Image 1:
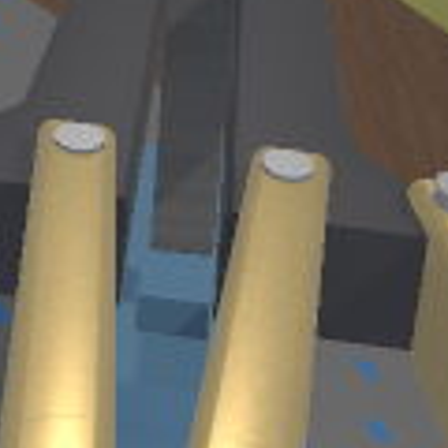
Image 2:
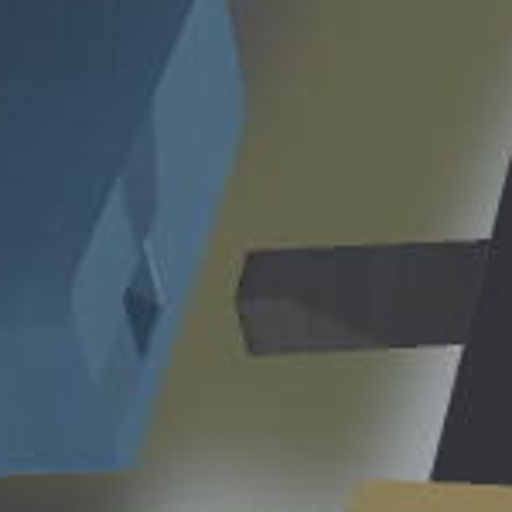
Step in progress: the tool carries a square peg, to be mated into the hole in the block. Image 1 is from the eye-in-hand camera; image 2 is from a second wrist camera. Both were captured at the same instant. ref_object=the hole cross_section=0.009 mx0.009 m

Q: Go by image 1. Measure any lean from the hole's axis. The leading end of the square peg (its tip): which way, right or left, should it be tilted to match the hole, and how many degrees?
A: Left, 2°

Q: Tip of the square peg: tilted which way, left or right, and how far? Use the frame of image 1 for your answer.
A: 2° to the right

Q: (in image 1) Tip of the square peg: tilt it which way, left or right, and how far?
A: 2° to the left
